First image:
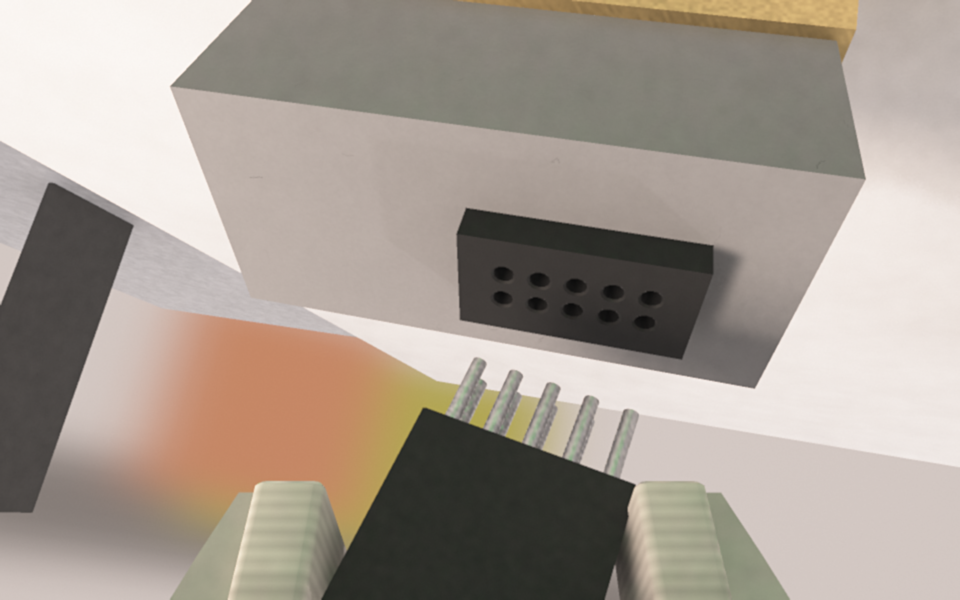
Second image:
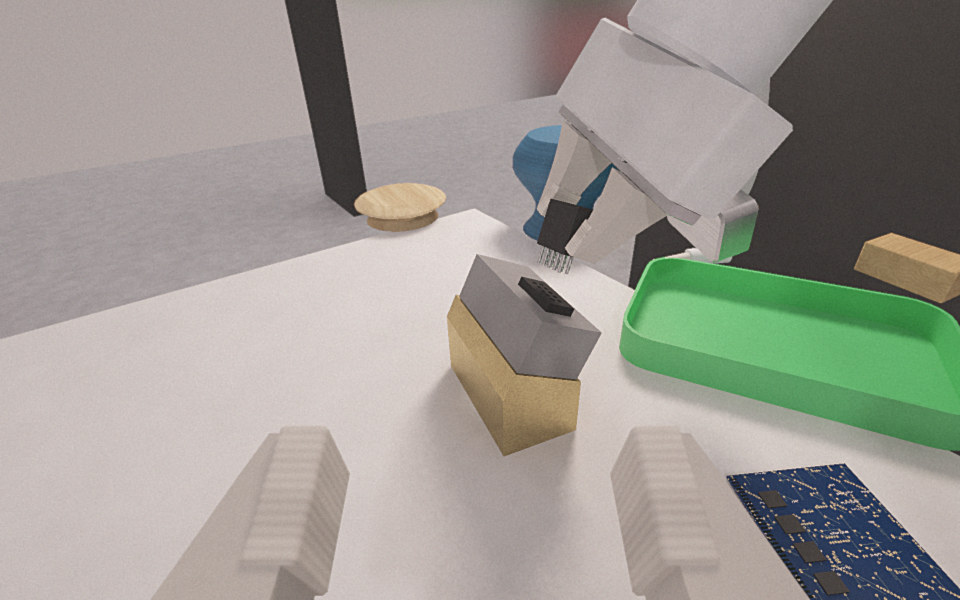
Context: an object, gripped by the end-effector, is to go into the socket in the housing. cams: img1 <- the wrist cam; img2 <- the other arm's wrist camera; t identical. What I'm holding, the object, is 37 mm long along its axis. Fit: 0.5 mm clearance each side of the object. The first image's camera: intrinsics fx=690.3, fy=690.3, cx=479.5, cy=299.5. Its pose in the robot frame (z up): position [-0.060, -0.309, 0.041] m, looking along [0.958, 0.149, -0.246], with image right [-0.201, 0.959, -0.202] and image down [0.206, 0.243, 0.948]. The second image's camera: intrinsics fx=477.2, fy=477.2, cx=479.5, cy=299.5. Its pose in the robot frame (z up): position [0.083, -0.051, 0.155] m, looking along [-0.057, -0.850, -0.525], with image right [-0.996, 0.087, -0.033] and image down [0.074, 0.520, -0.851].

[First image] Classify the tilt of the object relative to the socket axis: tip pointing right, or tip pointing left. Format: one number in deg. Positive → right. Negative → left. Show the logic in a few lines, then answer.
Tip at [552, 397]
20 mm back along its center line: [495, 538]
If it were straight, that would be at [523, 544]
The difference has a component of 29.5 px left
At about 8.9 px/mm, that's 29.5 / 8.9 = 3.3 mm
Its rear end leans asin(3.3 / 20) = 9° that way, so its tip points right
Final answer: 9
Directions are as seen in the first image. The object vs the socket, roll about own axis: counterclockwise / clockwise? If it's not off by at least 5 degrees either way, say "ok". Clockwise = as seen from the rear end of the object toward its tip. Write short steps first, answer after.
Across its tip, its midline runs from [473, 370] to [635, 425]
Matched to the socket, that would run from [473, 370] to [635, 425]
So it's rolled about 0°
Final answer: ok
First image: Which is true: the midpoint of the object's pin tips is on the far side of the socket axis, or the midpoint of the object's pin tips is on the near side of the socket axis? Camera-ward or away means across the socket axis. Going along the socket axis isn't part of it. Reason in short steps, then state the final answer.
The first image: tip at [552, 397], socket at [574, 299]
The second image: tip at [552, 268], socket at [547, 291]
Let g be the gap along the axis, d the offset away from the first image's camera, and s the offset to the right in the first image
s ≈ -0.5 mm
In the first image it looks 13.0 mm out along the axis: 0.75 g + 0.66 d = 13.0
In the second image it looks 13.0 mm out along the axis: 0.96 g - 0.17 d - 0.21 s = 13.0
Solving: g = 14.1 mm, d = 3.7 mm
Final answer: Far side
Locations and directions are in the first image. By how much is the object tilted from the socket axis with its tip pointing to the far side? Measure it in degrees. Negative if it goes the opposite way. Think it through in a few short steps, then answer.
If it were straight, the object would be seen about 57° from end-on
It's seen about 60° from end-on
Its rear end leans 60 - 57 = 3° to the far side, so its tip points to the near side
Final answer: -3
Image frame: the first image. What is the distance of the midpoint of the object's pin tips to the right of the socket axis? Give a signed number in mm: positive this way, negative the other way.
-0.5
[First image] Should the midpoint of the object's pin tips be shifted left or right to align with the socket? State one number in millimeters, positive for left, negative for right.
-0.5
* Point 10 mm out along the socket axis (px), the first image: [563, 356]
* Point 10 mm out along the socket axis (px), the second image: [554, 276]
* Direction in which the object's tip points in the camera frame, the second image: [-0.27, 0.94, 0.22]
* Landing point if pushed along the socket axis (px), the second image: [541, 290]
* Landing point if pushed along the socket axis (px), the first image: [567, 316]
